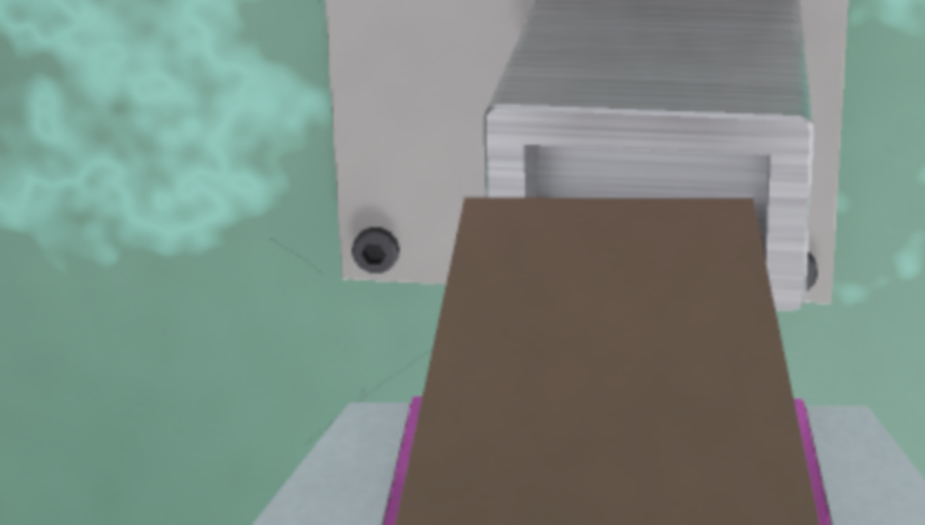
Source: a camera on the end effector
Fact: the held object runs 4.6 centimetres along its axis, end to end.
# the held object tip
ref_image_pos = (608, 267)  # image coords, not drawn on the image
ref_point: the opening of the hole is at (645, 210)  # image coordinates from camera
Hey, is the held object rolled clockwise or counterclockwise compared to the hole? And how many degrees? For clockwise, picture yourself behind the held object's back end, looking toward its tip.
clockwise, 0.1°

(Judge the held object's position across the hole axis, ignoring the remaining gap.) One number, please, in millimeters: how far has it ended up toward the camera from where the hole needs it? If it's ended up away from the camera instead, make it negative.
+5.3 mm

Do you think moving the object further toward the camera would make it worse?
Yes

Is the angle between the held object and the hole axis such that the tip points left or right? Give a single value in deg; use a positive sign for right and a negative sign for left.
-5.2

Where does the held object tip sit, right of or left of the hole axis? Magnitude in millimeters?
left, 2.7 mm

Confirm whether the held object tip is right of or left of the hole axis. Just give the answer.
left

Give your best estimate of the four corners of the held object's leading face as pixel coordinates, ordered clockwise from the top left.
(464, 196), (753, 198), (748, 336), (468, 334)

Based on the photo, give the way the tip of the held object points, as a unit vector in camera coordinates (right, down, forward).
[0.01, -0.32, 0.95]

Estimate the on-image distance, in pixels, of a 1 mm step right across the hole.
9.4

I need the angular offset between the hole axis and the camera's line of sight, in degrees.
26.7°

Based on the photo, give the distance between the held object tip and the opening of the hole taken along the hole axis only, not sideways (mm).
23.0 mm

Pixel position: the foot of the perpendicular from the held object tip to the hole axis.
(628, 323)

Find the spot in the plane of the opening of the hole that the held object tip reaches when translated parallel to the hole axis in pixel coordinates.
(628, 162)
